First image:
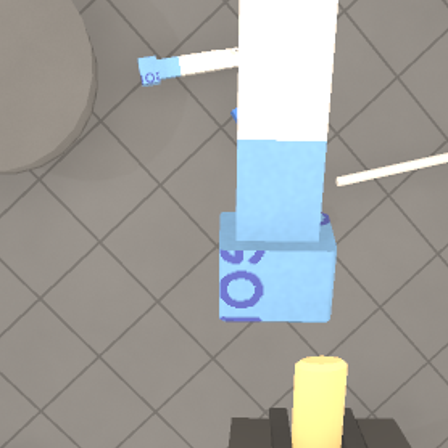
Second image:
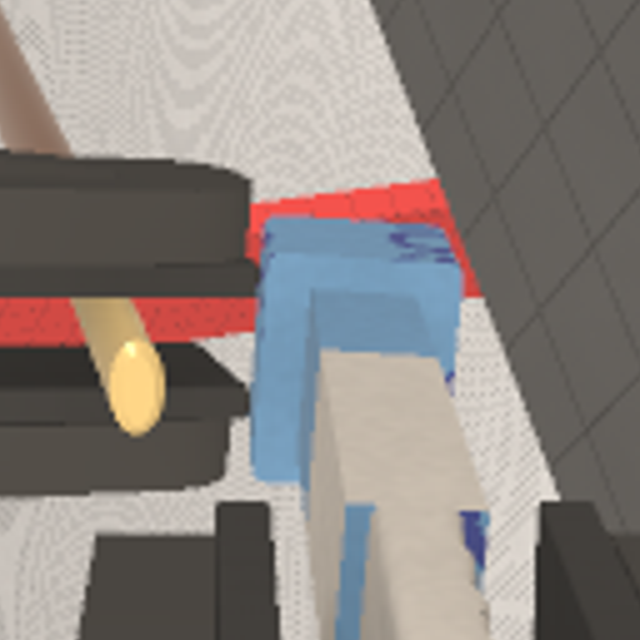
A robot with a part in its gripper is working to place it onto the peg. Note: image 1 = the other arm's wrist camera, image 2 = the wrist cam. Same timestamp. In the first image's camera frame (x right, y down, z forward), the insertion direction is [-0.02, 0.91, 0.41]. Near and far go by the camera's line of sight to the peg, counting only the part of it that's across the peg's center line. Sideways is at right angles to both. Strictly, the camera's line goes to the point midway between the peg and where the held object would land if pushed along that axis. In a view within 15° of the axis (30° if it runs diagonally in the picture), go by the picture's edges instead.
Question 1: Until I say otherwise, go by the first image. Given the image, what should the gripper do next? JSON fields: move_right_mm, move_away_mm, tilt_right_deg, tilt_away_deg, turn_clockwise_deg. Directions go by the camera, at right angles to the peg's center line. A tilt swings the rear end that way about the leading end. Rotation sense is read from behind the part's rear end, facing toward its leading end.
{"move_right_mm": 5.1, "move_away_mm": -9.4, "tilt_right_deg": -1, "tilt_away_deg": 9, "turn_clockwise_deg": -4}
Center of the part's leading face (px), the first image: x=273, y=301
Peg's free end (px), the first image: x=321, y=360
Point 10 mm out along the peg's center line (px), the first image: x=328, y=258
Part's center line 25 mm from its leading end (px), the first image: x=284, y=51
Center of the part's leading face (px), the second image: x=346, y=327
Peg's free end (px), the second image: x=138, y=390
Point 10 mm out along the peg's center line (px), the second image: x=166, y=456
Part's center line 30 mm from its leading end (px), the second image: x=393, y=546
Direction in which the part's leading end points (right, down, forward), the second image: [0.02, -0.24, 0.97]
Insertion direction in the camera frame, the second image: [-0.14, -0.25, 0.96]
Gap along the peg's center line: 2 mm
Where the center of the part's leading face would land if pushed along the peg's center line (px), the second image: x=337, y=315
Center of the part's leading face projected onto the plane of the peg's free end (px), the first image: x=272, y=319

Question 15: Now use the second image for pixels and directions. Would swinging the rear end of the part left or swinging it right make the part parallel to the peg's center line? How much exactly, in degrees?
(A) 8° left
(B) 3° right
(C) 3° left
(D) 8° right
D
